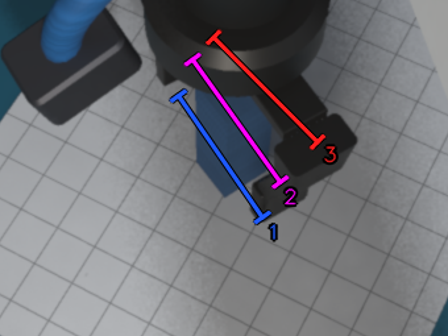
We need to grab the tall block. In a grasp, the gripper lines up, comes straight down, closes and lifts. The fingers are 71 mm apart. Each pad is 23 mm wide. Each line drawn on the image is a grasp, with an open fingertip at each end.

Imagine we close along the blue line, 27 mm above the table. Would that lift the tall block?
Yes
